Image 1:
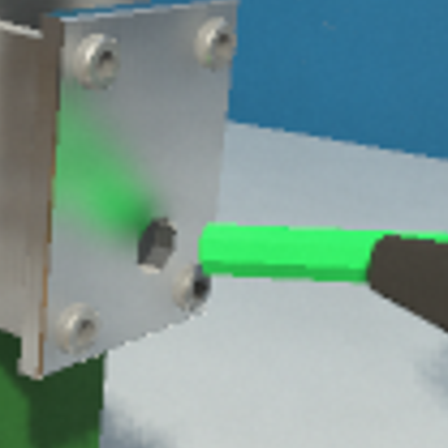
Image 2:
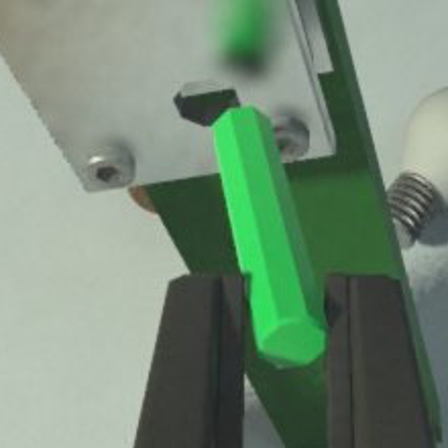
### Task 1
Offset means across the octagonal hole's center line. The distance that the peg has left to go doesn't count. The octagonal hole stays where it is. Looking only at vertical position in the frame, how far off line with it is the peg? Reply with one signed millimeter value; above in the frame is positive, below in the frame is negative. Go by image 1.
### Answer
+1.8 mm
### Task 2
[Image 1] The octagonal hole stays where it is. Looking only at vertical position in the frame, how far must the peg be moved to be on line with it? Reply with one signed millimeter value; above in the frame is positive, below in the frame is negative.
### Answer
-1.8 mm
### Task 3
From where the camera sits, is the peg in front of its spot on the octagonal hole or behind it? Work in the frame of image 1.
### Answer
behind
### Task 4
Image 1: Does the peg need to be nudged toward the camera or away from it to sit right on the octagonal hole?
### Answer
Toward it
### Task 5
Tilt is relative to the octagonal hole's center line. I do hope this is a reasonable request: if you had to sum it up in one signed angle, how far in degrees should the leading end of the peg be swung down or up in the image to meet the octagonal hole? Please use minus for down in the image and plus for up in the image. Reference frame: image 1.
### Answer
+15°
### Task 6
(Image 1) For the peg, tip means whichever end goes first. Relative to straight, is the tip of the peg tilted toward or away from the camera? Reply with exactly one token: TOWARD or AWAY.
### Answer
TOWARD
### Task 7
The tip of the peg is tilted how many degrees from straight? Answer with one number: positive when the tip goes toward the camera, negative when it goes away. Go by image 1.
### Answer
+7°
